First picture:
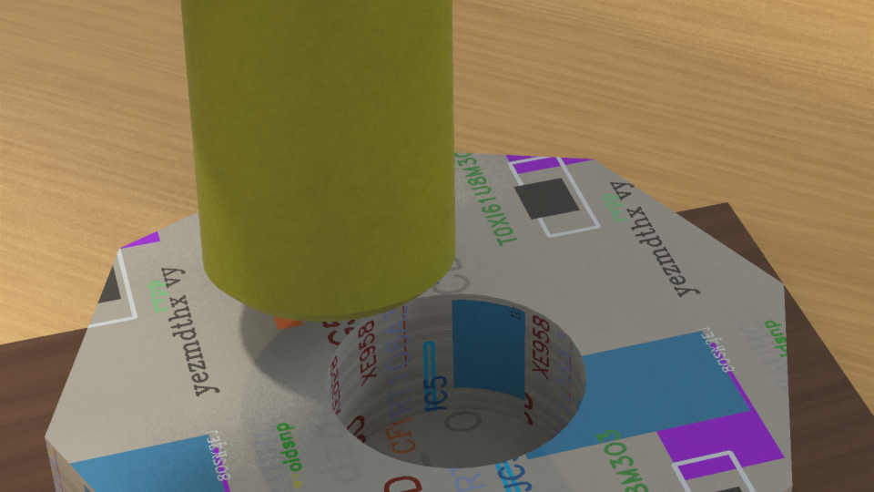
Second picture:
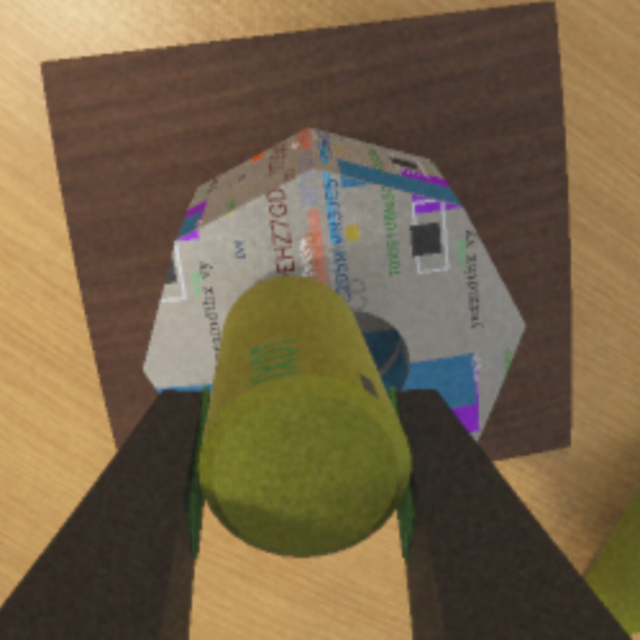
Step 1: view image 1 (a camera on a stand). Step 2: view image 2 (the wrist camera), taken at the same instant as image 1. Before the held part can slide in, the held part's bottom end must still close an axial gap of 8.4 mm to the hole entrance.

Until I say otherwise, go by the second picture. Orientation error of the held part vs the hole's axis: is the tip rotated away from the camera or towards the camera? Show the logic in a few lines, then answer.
If it were straight, the held part would be seen about 26° from end-on
It's seen about 17° from end-on
Its rear end leans 26 - 17 = 9° towards the camera, so its tip points away from the camera
Answer: Away

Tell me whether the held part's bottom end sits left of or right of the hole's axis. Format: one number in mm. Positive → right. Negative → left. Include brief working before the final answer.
Tip at (290, 338), hole at (345, 367)
Gap along the axis ≈ 8.4 mm
Pushed straight in, it lands at (290, 322)
Its miss has a component of 52.4 px left
Scale that way ≈ 4.48 px/mm
Offset = 52.4 / 4.48 = 11.7 mm
Answer: -11.7

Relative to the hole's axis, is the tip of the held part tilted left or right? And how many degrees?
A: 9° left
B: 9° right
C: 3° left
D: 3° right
C

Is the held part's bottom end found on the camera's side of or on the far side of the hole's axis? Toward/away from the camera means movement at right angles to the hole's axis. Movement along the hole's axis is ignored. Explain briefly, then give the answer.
The second picture: tip at (290, 338), hole at (345, 367)
The first picture: tip at (330, 267), hole at (456, 376)
Let g be the gap along the axis, d the offset away from the second picture's camera, and s the offset to the right in the second picture
s ≈ -11.7 mm
In the second picture it looks -7.6 mm out along the axis: 0.48 g + 0.88 d + 0.06 s = -7.6
In the first picture it looks 12.8 mm out along the axis: 0.74 g - 0.65 d + 0.15 s = 12.8
Solving: g = 8.6 mm, d = -12.6 mm
Answer: Camera's side
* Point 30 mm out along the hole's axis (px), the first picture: (451, 160)
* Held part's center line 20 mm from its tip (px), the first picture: (322, 107)
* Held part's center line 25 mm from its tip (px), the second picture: (294, 376)
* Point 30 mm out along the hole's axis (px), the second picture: (354, 438)
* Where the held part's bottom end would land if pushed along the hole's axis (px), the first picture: (334, 323)

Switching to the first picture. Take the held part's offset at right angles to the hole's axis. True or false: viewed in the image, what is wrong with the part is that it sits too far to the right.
False

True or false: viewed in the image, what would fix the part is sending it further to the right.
True
